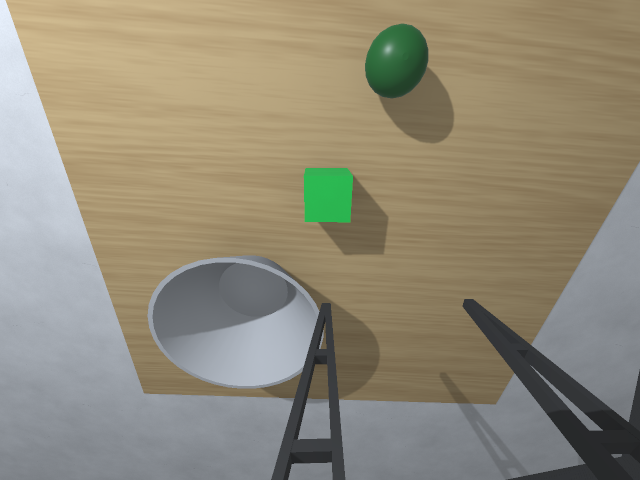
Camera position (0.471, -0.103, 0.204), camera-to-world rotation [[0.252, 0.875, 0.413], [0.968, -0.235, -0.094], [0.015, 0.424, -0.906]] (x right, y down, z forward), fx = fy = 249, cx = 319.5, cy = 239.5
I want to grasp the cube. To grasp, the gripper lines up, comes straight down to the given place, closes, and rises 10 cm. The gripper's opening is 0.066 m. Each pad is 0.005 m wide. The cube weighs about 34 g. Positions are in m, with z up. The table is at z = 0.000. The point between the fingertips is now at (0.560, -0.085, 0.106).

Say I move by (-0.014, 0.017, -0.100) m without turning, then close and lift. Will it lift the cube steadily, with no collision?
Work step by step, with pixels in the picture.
Open fingertips: (340, 209) and (419, 207)
Their height above the table: 0.006 m
Way in: a finger hits the cube at (337, 218).
Answer: No
